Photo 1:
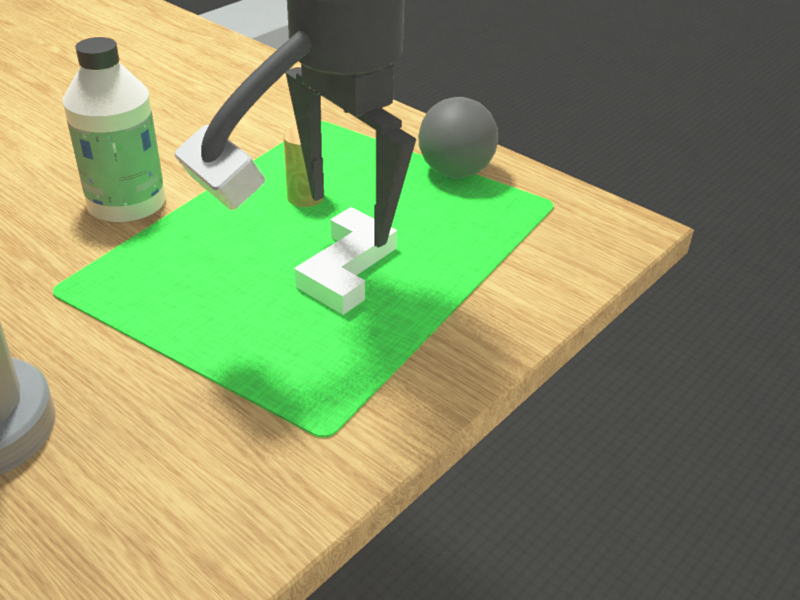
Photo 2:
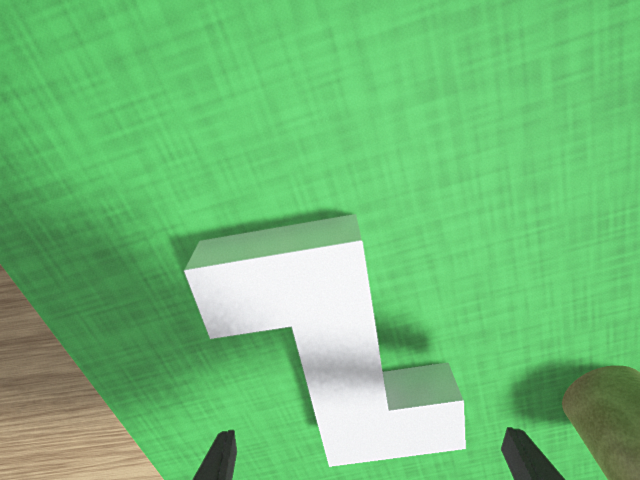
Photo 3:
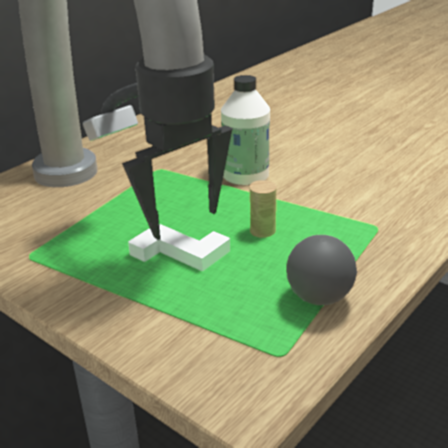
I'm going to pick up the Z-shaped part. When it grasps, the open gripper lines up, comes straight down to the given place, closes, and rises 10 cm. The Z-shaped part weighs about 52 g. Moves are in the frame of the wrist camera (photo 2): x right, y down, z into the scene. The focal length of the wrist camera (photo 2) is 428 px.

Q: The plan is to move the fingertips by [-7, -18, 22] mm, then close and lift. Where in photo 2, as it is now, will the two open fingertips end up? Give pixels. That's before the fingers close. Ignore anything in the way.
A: [228, 352] and [453, 350]

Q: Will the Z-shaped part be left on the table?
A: No

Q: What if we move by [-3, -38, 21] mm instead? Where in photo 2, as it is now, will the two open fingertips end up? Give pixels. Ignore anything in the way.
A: [240, 293] and [468, 292]

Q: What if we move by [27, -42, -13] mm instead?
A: [334, 292] and [632, 291]

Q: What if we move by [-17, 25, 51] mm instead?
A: [219, 443] and [406, 441]

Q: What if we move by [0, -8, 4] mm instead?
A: [238, 404] and [497, 402]

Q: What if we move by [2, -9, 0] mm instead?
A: [243, 407] and [510, 405]
